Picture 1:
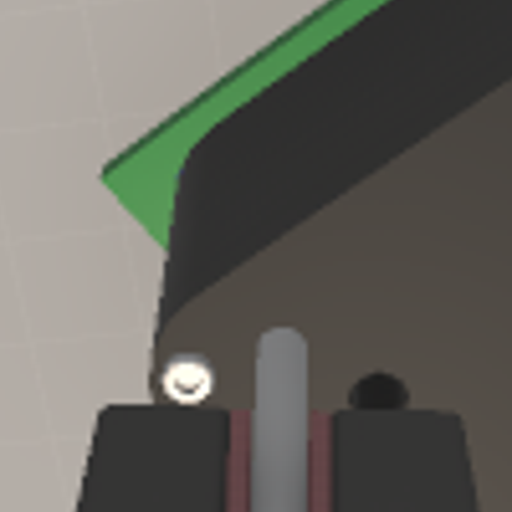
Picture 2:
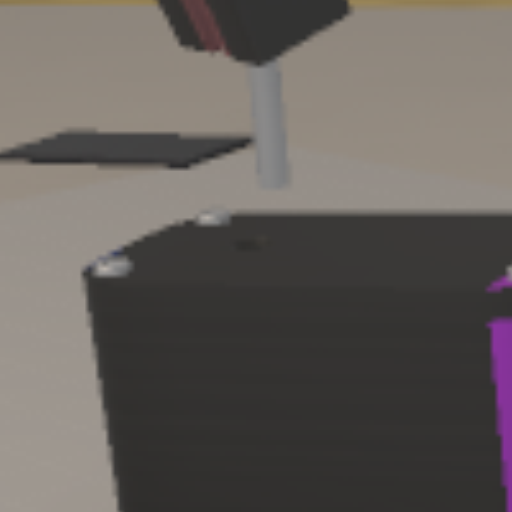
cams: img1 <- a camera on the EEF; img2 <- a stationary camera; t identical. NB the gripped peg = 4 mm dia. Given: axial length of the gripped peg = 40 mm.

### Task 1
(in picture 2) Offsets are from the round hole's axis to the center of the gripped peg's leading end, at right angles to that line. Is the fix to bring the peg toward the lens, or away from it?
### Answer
Toward the lens, 10.7 mm.
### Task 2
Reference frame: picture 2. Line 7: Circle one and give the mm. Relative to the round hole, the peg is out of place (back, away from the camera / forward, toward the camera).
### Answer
Back, away from the camera, 10.7 mm
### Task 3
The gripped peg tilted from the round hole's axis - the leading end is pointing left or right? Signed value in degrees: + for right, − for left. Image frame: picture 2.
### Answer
-2.1
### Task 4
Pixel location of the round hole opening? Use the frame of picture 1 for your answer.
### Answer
(378, 398)
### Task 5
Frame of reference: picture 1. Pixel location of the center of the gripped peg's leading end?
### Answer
(282, 349)
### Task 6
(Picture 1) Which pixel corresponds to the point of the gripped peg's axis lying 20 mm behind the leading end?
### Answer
(279, 478)
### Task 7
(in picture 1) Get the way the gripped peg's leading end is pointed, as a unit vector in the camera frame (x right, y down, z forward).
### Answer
[0.02, -0.52, 0.85]
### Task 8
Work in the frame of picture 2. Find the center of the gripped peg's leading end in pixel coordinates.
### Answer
(274, 185)
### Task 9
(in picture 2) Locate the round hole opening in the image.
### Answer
(253, 243)
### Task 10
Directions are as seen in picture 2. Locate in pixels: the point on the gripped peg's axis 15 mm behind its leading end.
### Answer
(263, 67)
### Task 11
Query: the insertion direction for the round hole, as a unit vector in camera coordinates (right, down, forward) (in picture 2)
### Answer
[0.06, 0.92, 0.39]
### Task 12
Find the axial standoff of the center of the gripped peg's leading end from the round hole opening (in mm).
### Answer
4.8 mm
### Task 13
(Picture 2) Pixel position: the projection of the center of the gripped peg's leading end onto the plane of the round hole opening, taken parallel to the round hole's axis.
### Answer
(278, 223)
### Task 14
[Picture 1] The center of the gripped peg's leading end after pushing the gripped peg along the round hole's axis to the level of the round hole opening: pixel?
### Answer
(283, 320)
